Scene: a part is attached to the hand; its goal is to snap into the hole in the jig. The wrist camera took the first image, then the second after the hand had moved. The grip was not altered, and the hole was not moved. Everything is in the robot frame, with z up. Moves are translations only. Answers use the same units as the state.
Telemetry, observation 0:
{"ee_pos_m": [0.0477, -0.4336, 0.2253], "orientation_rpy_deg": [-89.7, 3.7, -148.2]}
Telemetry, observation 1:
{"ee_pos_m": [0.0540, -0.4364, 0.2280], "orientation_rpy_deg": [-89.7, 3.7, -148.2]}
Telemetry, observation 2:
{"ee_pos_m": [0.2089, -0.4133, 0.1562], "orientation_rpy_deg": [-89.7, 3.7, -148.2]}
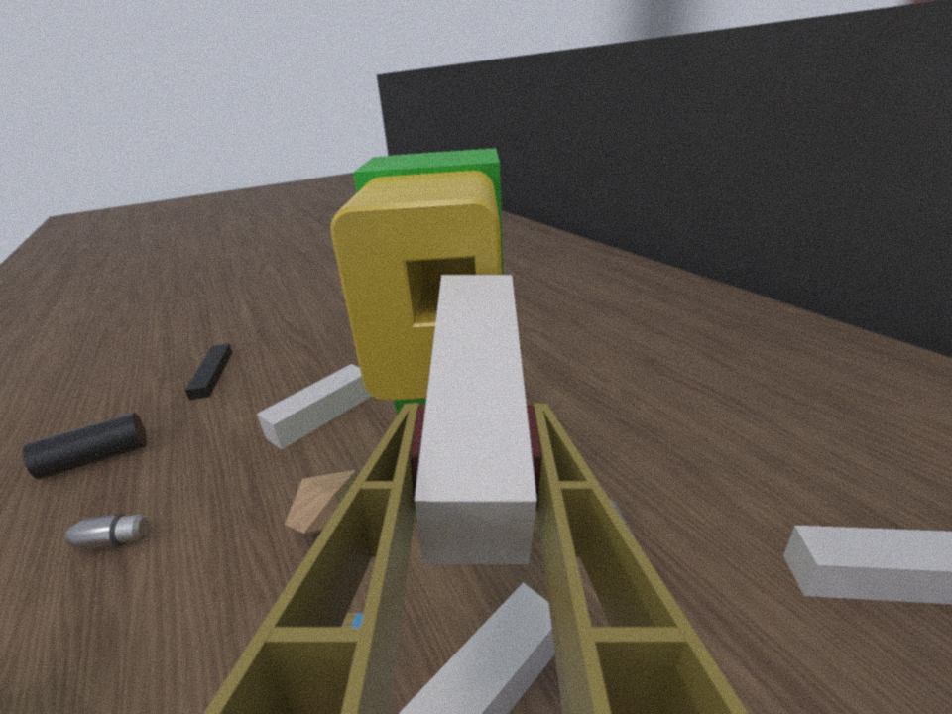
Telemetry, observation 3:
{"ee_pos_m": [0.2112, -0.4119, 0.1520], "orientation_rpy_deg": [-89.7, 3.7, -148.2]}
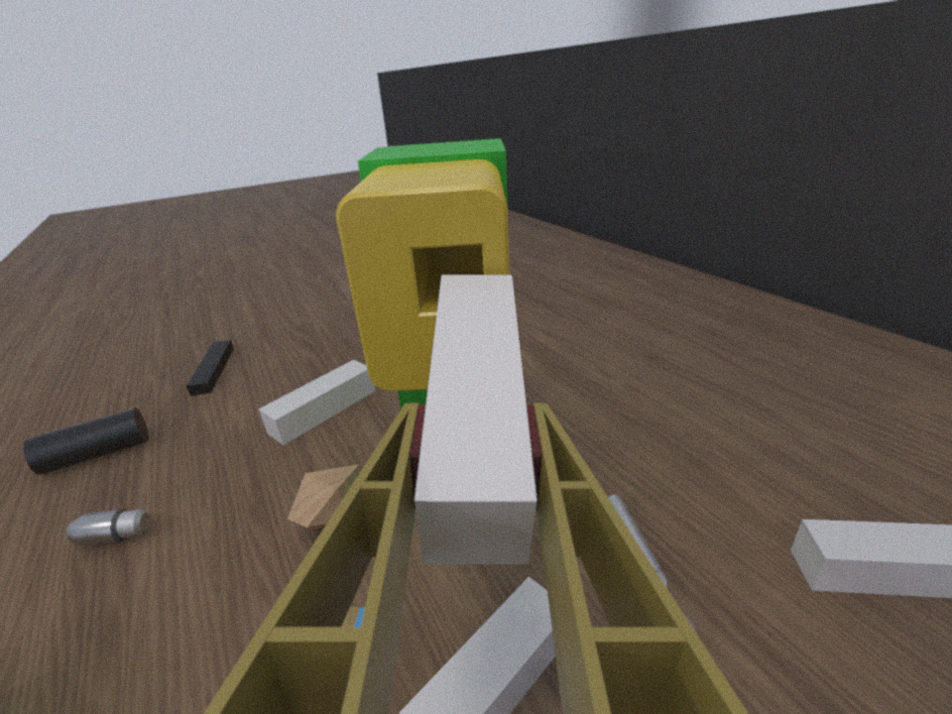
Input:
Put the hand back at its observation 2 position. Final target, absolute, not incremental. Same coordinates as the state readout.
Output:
[0.2089, -0.4133, 0.1562]
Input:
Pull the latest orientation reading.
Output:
[-89.7, 3.7, -148.2]
